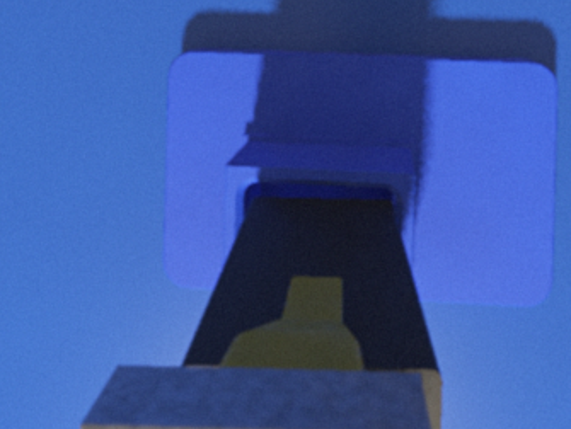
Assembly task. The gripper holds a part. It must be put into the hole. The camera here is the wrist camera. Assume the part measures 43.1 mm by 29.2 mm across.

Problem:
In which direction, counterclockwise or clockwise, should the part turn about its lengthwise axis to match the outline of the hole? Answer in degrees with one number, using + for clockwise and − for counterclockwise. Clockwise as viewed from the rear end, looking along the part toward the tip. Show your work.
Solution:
Across its tip, its midline runs from [249, 245] to [392, 247]
Matched to the hole, that would run from [249, 245] to [392, 247]
So it's rolled about 0°
=> 0
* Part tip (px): [320, 246]
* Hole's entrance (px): [317, 241]
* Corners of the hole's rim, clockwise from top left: [242, 183], [396, 190], [393, 300], [239, 292]
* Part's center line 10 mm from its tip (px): [320, 261]
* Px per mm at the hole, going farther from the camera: 3.3
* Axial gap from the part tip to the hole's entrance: 2.8 mm
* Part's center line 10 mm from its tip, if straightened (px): [317, 261]
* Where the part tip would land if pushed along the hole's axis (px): [321, 242]
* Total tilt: 4°
